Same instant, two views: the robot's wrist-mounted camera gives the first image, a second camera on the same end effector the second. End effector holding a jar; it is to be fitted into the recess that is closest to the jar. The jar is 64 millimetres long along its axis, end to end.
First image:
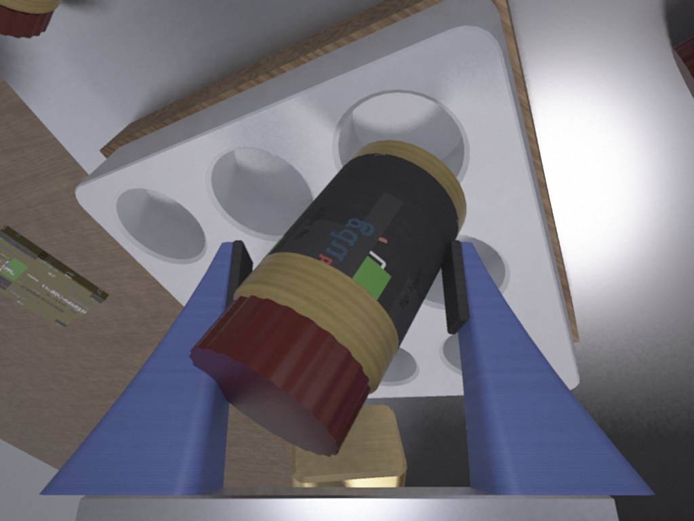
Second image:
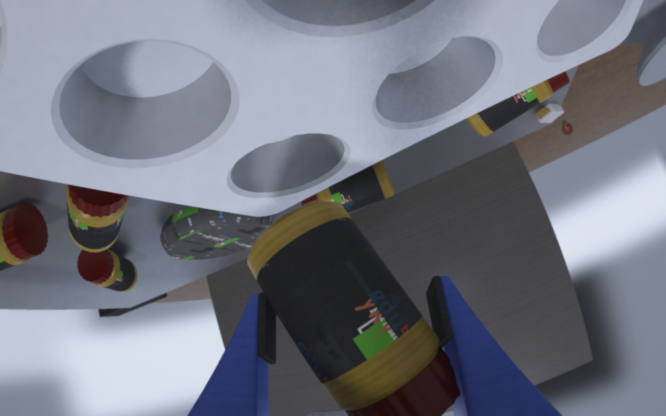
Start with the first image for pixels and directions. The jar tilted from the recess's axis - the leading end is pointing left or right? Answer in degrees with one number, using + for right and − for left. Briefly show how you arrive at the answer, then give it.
Leading end at (406, 193)
50 mm back along its center line: (304, 342)
If it were straight, that would be at (372, 354)
The difference has a component of 70.9 px left
At about 5.2 px/mm, that's 70.9 / 5.2 = 13.6 mm
Its rear end leans asin(13.6 / 50) = 16° that way, so its leading end points right
=> 16

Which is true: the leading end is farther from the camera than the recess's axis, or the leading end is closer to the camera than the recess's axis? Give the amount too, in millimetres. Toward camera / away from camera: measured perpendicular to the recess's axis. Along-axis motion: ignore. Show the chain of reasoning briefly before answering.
The first image: leading end at (406, 193), recess at (398, 156)
The second image: leading end at (293, 232), recess at (289, 170)
Let g be the gap along the axis, d the offset away from the first image's camera, and s the offset to the right in the first image
s ≈ 4.3 mm
In the first image it looks 8.6 mm out along the axis: 0.54 g + 0.84 d - 0.02 s = 8.6
In the second image it looks 18.4 mm out along the axis: 0.9 g - 0.43 d - 0.02 s = 18.4
Solving: g = 19.5 mm, d = -2.2 mm
=> 2.2 mm closer

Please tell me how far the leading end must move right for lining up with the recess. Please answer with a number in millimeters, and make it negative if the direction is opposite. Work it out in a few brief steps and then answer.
Leading end at (406, 193), recess at (398, 156)
Gap along the axis ≈ 19.4 mm
Pushed straight in, it lands at (414, 153)
Its miss has a component of 14.5 px right
Scale that way ≈ 3.4 px/mm
Offset = 14.5 / 3.4 = 4.3 mm
=> -4.3

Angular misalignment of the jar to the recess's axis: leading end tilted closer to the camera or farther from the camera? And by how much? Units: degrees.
6 deg closer
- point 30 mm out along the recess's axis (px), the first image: (382, 221)
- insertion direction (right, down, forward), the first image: [0.22, -0.70, 0.68]
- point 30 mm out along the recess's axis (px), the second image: (316, 260)
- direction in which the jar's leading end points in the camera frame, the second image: [-0.55, -0.76, 0.34]
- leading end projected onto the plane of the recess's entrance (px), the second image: (277, 176)

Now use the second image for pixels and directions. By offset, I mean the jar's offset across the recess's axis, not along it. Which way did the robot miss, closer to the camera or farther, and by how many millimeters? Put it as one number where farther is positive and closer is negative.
+2.0 mm
